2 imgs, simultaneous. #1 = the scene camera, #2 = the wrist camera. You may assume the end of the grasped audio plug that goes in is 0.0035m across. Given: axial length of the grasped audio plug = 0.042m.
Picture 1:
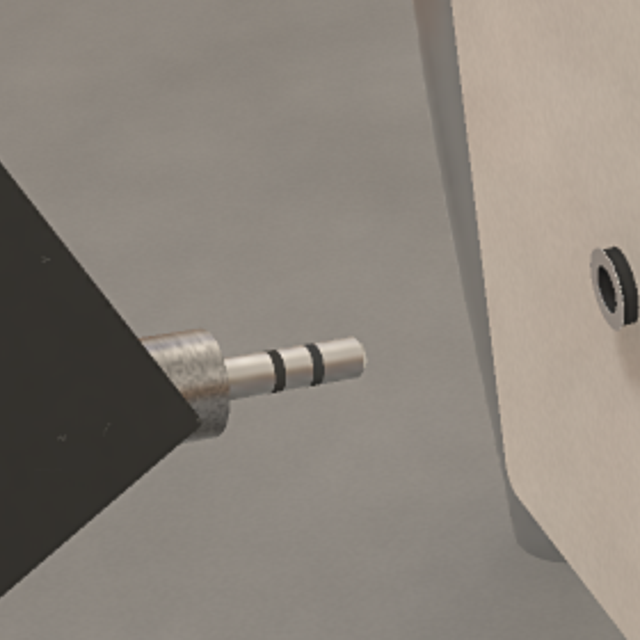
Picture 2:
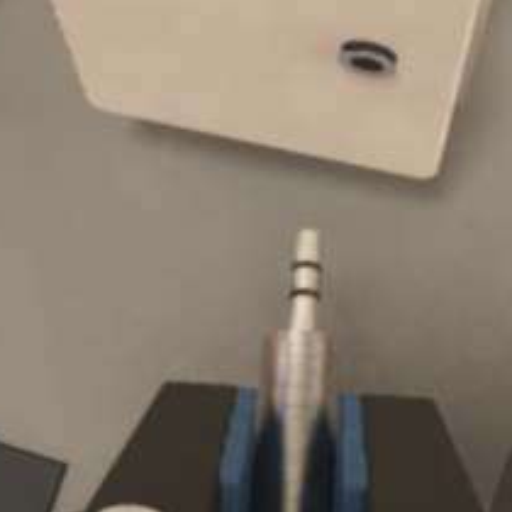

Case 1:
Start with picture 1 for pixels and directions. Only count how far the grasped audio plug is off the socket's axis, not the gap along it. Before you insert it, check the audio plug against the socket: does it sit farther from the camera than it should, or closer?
Farther

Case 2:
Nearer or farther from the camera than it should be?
farther

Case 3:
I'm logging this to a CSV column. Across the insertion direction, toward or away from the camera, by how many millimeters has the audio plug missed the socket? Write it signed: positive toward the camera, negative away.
-2.4

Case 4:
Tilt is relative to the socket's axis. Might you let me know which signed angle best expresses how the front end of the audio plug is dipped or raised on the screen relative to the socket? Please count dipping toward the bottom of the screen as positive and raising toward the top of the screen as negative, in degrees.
+5°

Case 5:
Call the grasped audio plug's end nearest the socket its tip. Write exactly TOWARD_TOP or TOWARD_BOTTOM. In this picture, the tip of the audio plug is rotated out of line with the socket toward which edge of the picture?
TOWARD_BOTTOM

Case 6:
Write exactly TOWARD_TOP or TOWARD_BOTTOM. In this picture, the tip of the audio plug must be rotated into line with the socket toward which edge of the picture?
TOWARD_TOP

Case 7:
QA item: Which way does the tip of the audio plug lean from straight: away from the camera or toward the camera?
The tip leans 13° away from the camera.
